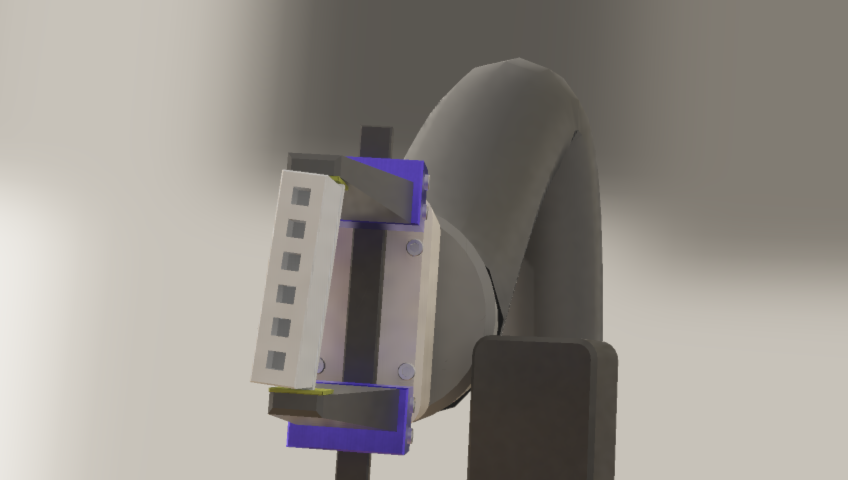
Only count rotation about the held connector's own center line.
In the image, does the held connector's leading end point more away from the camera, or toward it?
toward
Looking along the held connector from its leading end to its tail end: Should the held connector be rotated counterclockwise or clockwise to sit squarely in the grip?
counterclockwise
